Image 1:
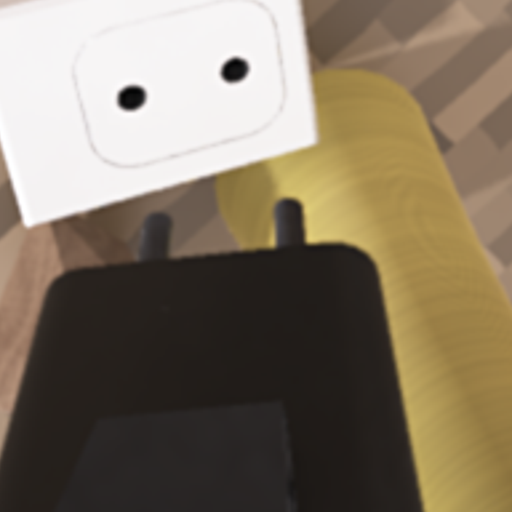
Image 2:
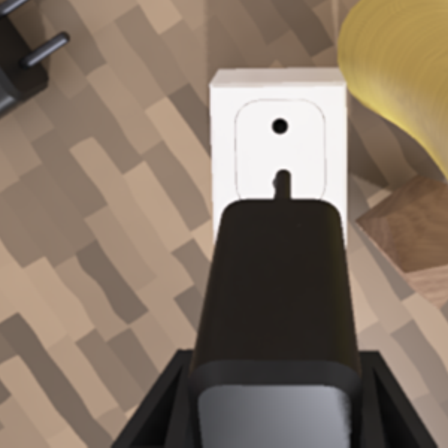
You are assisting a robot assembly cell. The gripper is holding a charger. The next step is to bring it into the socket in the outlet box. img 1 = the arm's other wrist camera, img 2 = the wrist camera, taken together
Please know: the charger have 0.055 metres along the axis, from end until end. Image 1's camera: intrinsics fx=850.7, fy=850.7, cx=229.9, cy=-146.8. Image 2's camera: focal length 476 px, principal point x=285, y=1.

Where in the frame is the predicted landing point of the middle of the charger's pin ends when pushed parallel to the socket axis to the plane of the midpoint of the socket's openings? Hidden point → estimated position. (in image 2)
x=284, y=155

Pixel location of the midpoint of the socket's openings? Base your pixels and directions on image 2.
x=280, y=154

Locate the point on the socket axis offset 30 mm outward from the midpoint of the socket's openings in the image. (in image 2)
x=279, y=200

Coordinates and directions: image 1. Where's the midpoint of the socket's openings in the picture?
x=183, y=84

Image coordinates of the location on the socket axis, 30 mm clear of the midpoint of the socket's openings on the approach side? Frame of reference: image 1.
x=220, y=197

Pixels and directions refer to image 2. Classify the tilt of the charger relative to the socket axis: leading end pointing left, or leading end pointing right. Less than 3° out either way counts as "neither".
neither

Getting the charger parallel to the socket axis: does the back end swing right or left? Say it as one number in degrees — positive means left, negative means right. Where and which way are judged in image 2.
-1

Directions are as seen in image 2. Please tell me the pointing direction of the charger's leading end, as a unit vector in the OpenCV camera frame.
[0.02, -0.32, 0.95]

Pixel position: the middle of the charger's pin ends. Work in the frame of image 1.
x=223, y=214

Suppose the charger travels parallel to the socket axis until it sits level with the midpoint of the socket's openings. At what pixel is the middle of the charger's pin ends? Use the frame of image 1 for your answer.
x=183, y=90

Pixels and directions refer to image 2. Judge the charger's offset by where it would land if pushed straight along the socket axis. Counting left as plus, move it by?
1.2 mm

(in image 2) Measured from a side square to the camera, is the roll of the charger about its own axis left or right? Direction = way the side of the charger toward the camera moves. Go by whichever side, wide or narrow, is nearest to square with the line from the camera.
left

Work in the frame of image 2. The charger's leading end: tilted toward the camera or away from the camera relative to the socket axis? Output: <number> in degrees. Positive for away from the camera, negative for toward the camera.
-14

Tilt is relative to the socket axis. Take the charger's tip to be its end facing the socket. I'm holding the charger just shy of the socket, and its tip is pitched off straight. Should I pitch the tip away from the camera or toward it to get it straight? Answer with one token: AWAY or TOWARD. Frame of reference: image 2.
AWAY

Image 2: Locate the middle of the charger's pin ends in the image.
x=284, y=205

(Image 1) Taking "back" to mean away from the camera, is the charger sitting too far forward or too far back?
too far back

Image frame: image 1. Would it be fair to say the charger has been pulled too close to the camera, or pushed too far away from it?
pushed

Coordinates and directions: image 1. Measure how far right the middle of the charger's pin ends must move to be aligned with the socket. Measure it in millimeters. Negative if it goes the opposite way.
0.4
